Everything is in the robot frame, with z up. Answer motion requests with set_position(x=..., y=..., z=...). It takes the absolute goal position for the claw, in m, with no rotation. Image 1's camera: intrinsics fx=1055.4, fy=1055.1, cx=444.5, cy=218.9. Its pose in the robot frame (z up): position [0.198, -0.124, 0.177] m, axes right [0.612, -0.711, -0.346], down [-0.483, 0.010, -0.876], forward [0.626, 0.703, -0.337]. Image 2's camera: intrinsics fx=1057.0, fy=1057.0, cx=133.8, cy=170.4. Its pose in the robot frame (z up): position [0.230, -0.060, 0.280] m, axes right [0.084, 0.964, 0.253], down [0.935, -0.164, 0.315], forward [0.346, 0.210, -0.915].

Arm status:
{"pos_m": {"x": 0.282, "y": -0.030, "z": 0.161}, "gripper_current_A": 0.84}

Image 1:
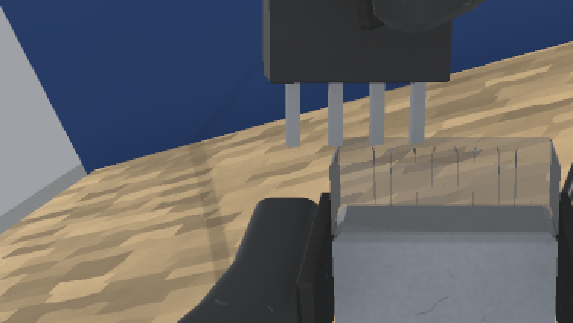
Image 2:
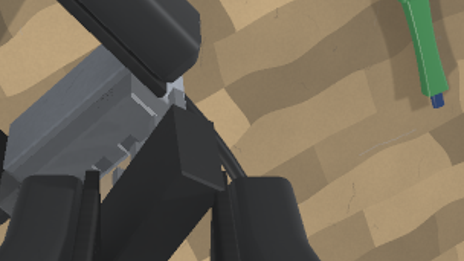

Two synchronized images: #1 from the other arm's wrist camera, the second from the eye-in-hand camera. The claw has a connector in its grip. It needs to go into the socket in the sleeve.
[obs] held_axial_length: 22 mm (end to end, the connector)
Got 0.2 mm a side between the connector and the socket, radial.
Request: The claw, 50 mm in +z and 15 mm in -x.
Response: set_position(x=0.267, y=-0.030, z=0.211)

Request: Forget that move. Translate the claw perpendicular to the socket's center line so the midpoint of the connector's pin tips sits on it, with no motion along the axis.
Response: set_position(x=0.289, y=-0.038, z=0.157)
